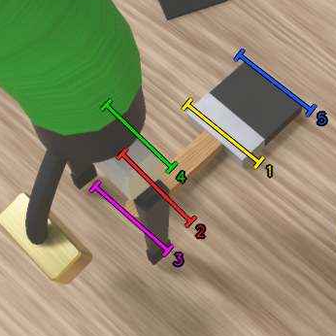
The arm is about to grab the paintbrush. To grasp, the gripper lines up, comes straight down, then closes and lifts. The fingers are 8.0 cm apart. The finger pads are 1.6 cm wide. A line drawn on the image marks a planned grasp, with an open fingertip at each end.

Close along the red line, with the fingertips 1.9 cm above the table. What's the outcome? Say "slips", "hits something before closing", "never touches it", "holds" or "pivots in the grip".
never touches it
